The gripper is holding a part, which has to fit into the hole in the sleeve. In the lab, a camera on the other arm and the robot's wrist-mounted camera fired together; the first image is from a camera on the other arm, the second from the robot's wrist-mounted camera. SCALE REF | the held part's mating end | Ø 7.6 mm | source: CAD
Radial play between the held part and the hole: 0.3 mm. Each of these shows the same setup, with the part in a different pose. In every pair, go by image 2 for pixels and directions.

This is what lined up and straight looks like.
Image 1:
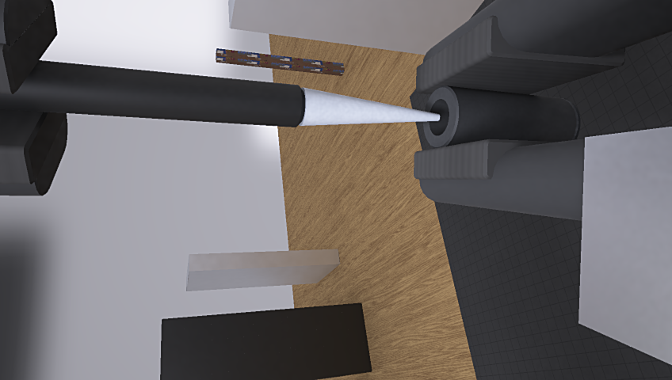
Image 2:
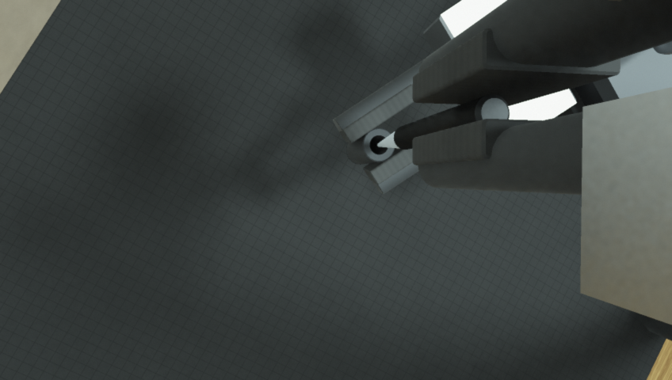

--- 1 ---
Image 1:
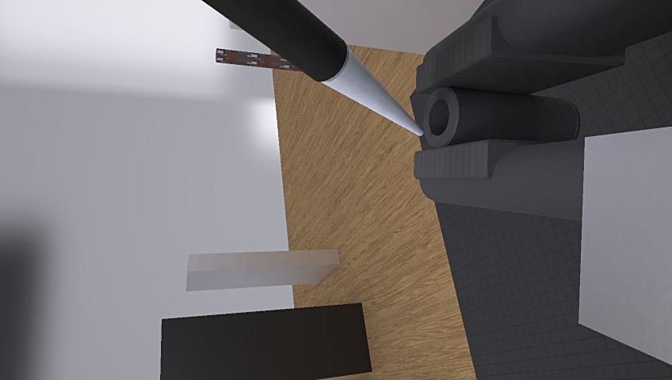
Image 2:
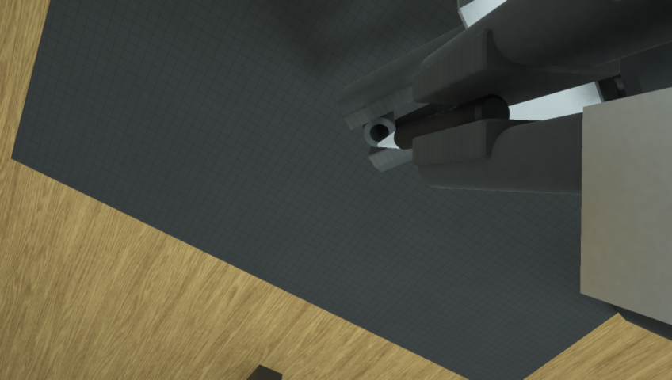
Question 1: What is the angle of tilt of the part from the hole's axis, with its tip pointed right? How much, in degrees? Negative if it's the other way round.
-16.2

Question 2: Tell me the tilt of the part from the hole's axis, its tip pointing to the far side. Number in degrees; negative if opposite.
29.2

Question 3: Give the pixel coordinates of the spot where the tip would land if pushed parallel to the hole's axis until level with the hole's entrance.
[378, 141]

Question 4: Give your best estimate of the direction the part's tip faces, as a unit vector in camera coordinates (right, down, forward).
[-0.18, -0.02, 0.98]

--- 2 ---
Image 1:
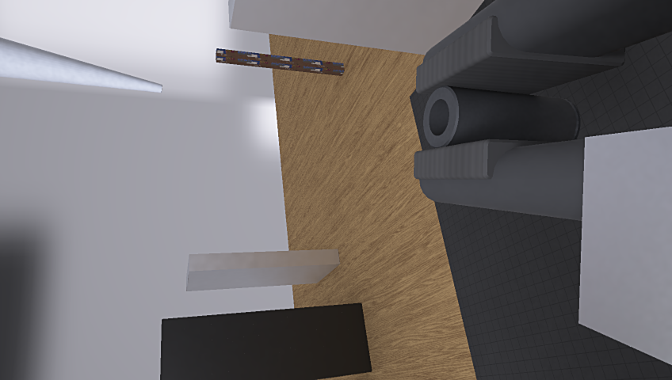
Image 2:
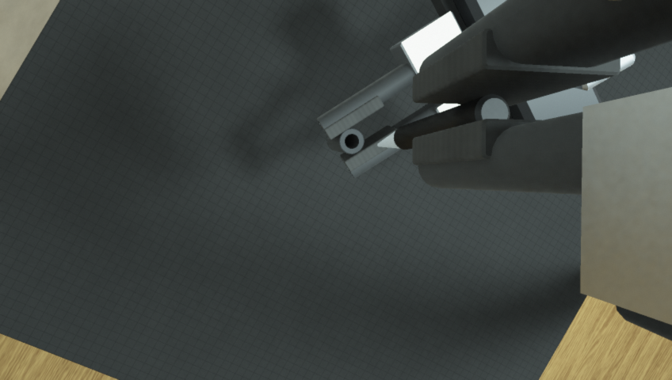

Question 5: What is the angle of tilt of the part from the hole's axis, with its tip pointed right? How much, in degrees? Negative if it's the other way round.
2.5

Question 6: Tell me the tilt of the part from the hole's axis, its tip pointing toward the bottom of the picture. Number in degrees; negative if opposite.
6.2

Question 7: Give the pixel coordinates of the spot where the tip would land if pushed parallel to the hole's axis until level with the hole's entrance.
[345, 141]

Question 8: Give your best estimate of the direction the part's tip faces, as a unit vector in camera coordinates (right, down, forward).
[-0.18, -0.02, 0.98]
